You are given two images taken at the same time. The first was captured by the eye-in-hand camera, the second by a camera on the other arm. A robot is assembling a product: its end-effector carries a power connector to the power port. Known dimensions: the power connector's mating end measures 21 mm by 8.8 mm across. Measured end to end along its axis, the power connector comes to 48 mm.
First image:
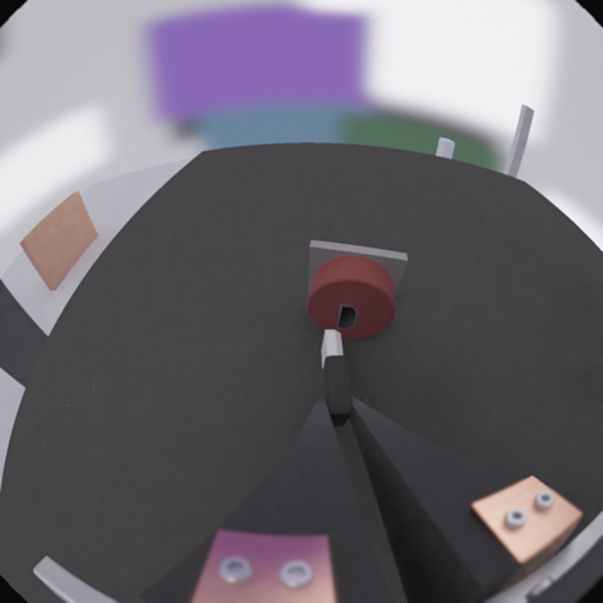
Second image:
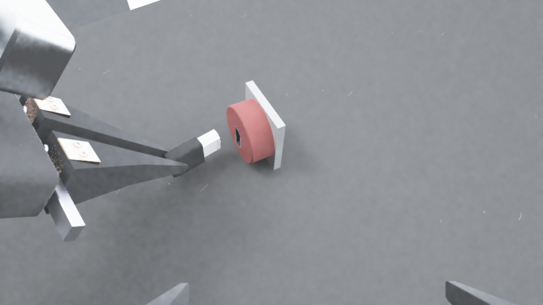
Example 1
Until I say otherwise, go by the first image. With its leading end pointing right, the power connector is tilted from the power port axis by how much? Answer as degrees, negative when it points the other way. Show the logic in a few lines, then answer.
Leading end at (330, 340)
30 mm back along its center line: (334, 388)
If it were straight, that would be at (323, 387)
The difference has a component of 11.7 px right
At about 1.94 px/mm, that's 11.7 / 1.94 = 6.0 mm
Its back end leans asin(6.0 / 30) = 12° that way, so its leading end points left
Answer: -12
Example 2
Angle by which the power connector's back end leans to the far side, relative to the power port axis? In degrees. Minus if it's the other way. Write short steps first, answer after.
If it were straight, the power connector would be seen about 56° from end-on
It's seen about 56° from end-on
Its back end leans 56 - 56 = 0°
Answer: 0
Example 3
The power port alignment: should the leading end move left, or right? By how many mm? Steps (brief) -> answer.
Leading end at (330, 340), power port at (347, 318)
Gap along the axis ≈ 16.4 mm
Pushed straight in, it lands at (334, 318)
Its miss has a component of 13.0 px left
Scale that way ≈ 1.62 px/mm
Offset = 13.0 / 1.62 = 8.0 mm
Answer: Right, 8.0 mm
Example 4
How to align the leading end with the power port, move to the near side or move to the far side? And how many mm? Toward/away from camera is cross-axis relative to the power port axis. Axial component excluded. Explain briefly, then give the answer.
The first image: leading end at (330, 340), power port at (347, 318)
The second image: leading end at (217, 139), power port at (238, 138)
Let g be the gap along the axis, d the offset away from the first image's camera, and s the offset to the right in the first image
s ≈ -8.0 mm
In the first image it looks 13.7 mm out along the axis: 0.77 g + 0.63 d + 0.02 s = 13.7
In the second image it looks -5.0 mm across the axis (down is positive): 0.63 d + 0.78 s = -5.0
Solving: g = 16.4 mm, d = 2.0 mm
Answer: Near side, 2.0 mm
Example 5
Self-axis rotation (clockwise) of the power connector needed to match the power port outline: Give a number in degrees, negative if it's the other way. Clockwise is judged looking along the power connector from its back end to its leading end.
-2
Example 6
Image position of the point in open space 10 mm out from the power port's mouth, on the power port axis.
(345, 331)
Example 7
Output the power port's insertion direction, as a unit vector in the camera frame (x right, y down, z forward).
[0.19, -0.73, 0.66]
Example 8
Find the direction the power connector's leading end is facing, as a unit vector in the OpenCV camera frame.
[0.00, -0.73, 0.68]
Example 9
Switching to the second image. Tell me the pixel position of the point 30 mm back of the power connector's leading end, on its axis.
(188, 156)
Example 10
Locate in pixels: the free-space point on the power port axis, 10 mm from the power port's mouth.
(227, 142)
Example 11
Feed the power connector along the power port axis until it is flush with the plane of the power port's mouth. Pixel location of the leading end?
(234, 133)
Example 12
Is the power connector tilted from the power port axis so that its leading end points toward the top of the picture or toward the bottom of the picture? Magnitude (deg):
Up, 9°
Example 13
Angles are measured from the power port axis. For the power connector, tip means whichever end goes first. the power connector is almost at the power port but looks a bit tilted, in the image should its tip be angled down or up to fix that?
its tip should be angled down.
